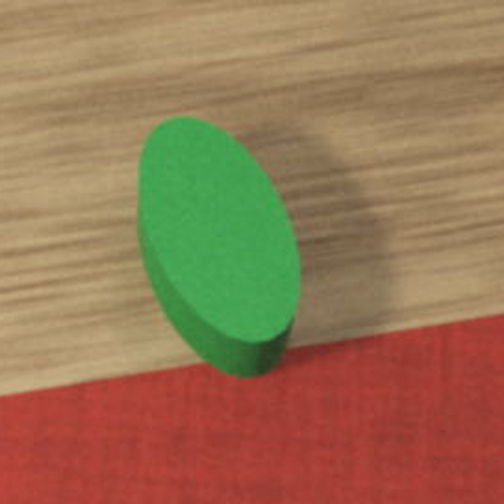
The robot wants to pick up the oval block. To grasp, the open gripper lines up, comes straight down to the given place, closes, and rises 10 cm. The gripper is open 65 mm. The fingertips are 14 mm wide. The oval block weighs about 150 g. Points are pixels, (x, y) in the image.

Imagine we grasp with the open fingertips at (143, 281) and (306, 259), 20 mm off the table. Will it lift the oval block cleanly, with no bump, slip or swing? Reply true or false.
true
